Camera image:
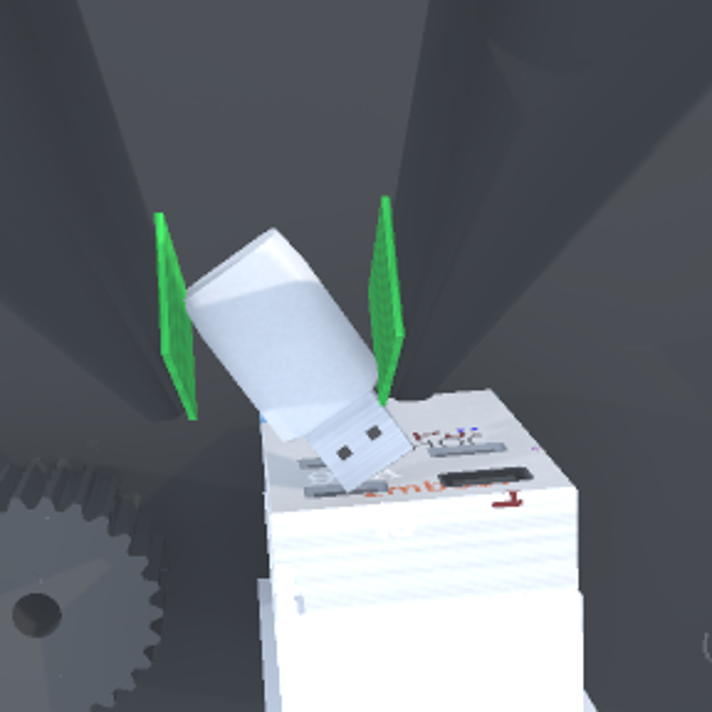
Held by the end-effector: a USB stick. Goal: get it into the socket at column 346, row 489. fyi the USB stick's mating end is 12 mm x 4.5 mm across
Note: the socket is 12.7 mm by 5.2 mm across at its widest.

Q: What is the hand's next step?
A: Tilt the USB stick's back end 31 degrees right and 5 degrees away from the camera, pivoting on its tip. Move the USB stick 5 mm left. Then push it straight in.
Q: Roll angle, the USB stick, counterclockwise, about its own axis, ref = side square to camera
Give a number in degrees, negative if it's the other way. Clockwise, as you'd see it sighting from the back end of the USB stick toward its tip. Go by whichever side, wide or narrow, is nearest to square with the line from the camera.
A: -7
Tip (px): [379, 466]
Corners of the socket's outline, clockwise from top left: [303, 487], [385, 479], [390, 491], [305, 498]
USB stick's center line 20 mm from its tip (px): [301, 363]
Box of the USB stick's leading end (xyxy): [345, 439, 414, 494]
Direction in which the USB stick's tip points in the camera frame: [0.58, 0.77, 0.27]
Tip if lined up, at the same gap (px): [345, 468]
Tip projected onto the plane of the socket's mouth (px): [380, 487]
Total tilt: 32 degrees
